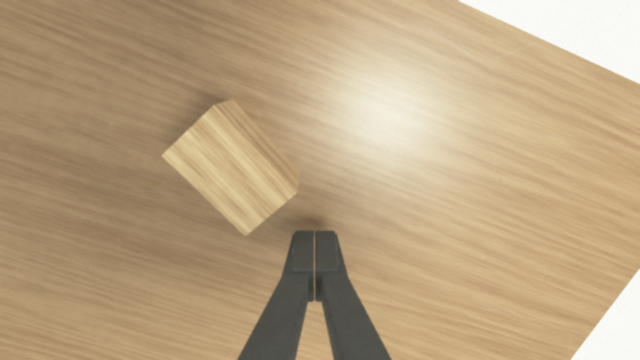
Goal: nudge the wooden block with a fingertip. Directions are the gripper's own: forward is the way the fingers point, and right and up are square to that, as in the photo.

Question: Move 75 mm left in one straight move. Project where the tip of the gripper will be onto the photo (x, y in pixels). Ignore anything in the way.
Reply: [116, 245]

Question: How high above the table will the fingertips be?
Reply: 14 mm

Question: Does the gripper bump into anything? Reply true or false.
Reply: false
